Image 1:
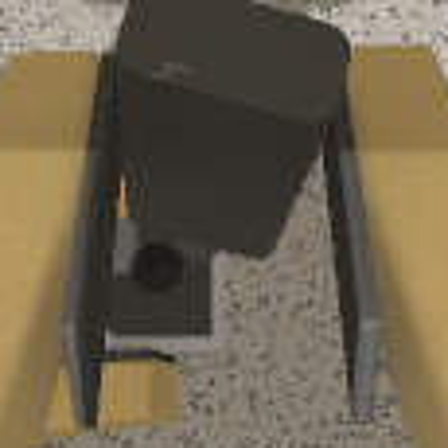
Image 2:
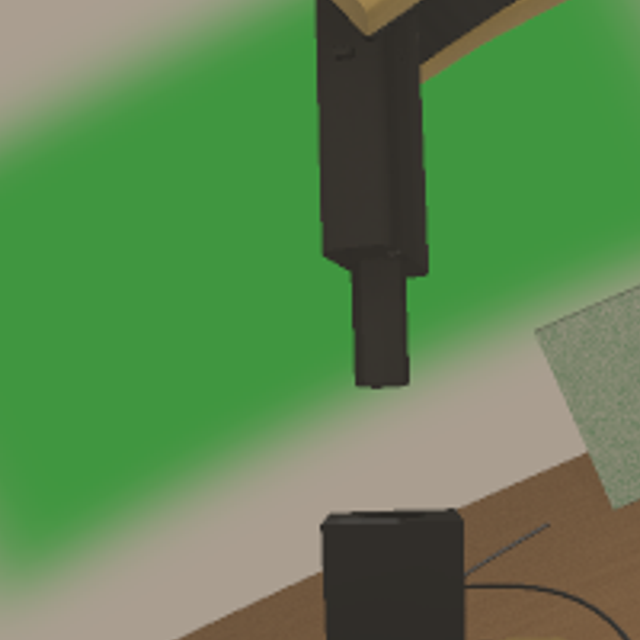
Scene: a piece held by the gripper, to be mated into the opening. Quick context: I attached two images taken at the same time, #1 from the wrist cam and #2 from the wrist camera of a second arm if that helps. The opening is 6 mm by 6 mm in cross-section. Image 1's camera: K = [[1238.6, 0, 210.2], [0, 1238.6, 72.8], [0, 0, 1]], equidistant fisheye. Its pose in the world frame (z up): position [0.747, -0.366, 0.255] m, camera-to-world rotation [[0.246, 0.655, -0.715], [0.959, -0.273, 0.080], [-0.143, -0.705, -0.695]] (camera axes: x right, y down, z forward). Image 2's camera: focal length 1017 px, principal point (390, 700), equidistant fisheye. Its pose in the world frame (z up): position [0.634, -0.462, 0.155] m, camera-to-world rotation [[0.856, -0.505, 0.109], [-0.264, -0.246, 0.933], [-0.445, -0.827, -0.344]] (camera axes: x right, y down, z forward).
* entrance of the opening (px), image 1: (156, 267)
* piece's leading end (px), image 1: (200, 237)
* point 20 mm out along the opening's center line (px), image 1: (143, 228)
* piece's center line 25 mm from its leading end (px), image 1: (211, 175)
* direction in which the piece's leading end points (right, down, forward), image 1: [-0.05, 0.36, 0.93]
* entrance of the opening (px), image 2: (392, 516)
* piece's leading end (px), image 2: (382, 385)
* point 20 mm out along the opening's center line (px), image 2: (385, 310)
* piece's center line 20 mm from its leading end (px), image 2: (375, 198)
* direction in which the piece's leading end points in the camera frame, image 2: [0.04, 0.98, 0.19]
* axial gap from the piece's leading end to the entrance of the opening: 12.9 mm
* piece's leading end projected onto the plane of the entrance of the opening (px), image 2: (386, 511)
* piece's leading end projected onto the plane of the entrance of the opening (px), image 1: (204, 262)
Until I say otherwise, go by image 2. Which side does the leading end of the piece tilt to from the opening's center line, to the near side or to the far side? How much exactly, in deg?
4° to the near side
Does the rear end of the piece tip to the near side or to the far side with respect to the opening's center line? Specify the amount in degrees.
4° to the far side
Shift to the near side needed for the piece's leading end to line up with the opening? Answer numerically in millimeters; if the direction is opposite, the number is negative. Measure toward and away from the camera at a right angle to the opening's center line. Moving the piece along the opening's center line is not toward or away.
+5.9
